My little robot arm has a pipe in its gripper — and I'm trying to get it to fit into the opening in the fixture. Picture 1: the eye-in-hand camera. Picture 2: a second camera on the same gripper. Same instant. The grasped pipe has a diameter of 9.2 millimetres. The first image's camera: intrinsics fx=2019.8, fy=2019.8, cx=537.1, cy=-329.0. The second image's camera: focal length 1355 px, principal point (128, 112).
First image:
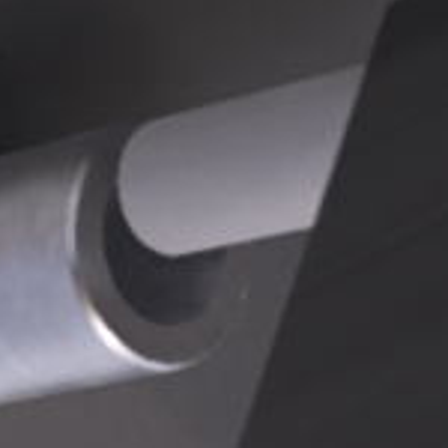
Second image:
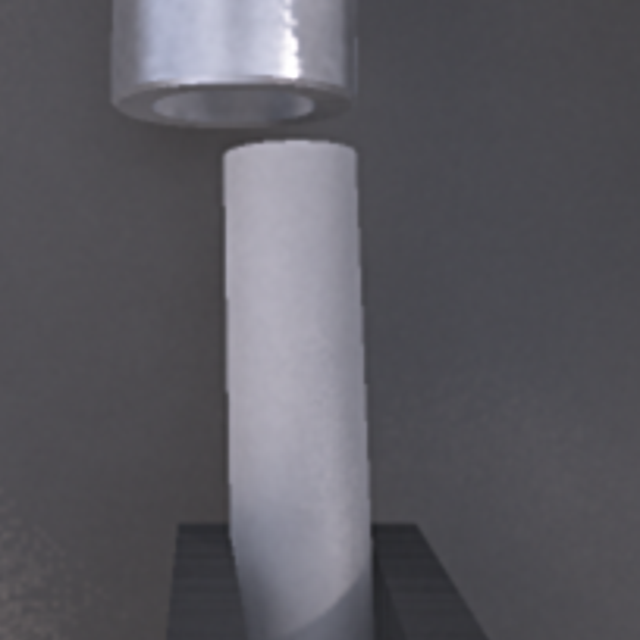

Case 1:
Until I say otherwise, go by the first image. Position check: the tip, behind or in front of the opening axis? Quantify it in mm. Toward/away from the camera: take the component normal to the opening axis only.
in front, 2 mm
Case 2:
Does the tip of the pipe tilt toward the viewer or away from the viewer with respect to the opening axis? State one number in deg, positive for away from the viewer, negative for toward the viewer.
+2
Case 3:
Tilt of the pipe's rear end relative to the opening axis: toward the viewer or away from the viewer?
toward
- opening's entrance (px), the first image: (165, 239)
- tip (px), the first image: (170, 185)
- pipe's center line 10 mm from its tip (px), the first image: (273, 161)
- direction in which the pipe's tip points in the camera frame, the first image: [-0.78, 0.30, 0.55]
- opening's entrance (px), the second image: (233, 107)
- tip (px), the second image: (289, 154)
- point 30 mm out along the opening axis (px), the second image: (235, 549)
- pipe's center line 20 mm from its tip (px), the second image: (297, 446)
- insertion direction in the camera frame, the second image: [0.01, -0.98, 0.19]
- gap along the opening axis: 3 mm
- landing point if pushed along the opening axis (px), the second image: (288, 108)
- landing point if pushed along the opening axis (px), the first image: (136, 194)
